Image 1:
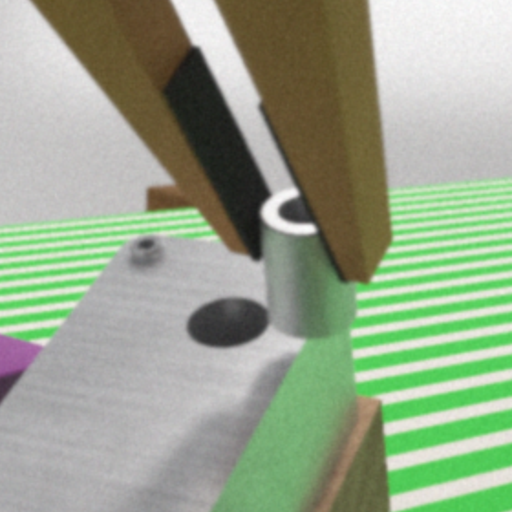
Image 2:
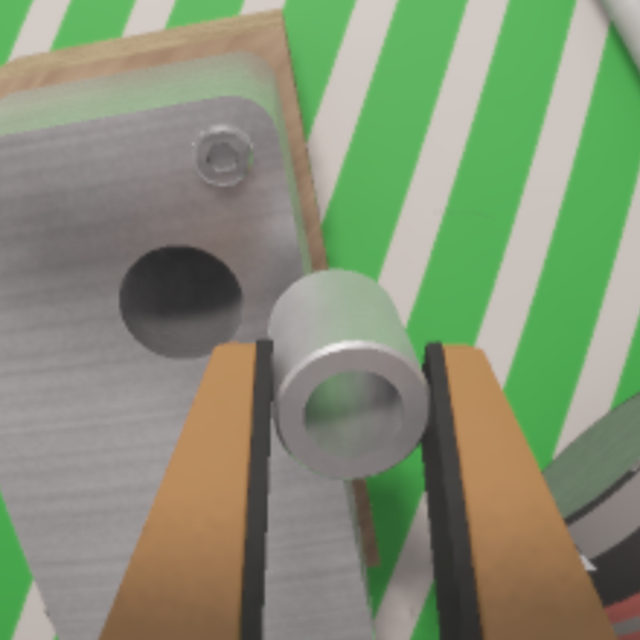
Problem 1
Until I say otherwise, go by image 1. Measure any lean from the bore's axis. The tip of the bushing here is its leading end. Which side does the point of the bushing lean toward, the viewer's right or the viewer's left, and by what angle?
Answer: The viewer's left, 3°
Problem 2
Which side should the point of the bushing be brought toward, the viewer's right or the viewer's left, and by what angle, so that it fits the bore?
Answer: The viewer's right, 3°
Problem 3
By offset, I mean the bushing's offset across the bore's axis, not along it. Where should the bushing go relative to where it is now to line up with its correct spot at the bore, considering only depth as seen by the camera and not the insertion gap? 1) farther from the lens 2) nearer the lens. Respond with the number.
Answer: 1
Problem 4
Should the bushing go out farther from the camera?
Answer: Yes
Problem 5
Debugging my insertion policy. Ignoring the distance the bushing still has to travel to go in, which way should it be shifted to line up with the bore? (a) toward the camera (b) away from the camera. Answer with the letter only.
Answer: b
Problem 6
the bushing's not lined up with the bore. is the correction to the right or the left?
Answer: to the left
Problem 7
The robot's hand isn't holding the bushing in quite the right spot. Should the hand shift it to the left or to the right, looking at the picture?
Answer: It should shift it to the left.
